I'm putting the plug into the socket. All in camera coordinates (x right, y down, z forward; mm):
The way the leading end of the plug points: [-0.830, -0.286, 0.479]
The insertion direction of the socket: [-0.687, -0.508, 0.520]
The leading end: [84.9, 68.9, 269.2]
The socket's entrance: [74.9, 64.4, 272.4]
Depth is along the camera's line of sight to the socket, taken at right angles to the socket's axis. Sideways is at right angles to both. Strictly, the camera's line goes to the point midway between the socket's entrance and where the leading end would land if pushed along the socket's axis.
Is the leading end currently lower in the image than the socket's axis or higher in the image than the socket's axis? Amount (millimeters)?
higher, 2.4 mm

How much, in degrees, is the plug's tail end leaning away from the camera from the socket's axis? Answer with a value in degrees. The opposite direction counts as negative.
1.3

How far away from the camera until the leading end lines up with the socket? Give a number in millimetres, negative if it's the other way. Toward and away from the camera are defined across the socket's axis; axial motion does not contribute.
-2.8

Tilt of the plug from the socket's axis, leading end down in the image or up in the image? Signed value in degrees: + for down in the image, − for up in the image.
15.3
